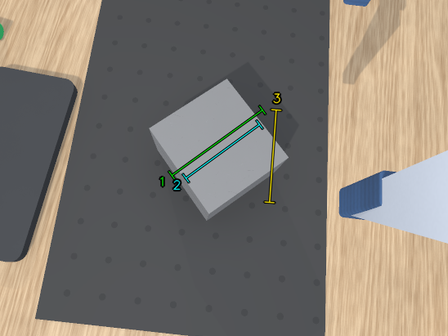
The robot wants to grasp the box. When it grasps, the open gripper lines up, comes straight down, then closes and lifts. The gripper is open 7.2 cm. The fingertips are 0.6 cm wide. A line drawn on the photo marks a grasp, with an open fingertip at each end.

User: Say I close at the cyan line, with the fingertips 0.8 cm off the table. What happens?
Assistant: A finger hits the box on the way in.
